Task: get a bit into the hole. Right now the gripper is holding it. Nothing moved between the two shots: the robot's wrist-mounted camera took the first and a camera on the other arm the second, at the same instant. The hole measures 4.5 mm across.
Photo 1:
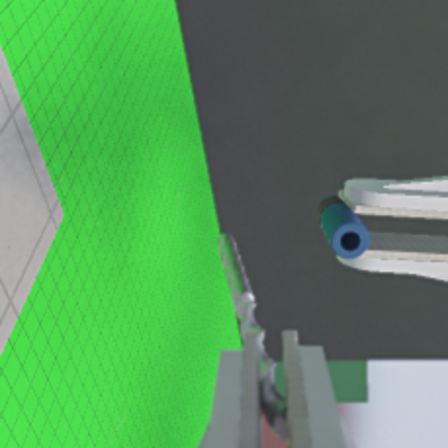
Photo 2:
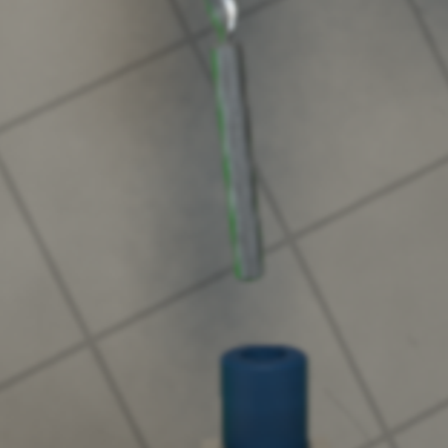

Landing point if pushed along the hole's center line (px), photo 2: (251, 296)
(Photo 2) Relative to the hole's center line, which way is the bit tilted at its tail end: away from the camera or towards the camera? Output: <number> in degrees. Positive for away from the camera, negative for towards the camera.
-7
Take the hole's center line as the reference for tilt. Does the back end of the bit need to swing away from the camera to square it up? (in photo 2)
Yes
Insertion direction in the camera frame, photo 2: [0.03, 0.99, 0.15]
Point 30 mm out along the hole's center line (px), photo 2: (255, 31)
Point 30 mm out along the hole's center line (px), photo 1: (381, 294)
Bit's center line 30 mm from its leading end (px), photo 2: (224, 24)
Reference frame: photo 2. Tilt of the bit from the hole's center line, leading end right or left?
Right
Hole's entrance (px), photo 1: (350, 241)
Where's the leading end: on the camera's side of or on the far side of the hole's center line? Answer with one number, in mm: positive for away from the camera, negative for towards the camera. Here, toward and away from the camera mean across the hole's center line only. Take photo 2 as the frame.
27
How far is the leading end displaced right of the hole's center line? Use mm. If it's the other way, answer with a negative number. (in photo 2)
-1
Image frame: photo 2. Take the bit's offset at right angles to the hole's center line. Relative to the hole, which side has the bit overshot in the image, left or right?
Left
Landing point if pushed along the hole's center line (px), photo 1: (225, 237)
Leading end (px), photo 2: (250, 277)
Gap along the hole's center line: 2 mm
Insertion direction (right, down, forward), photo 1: [-0.01, -0.25, 0.97]
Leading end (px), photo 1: (225, 241)
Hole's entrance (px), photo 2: (263, 353)
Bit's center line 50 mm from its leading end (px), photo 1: (265, 374)
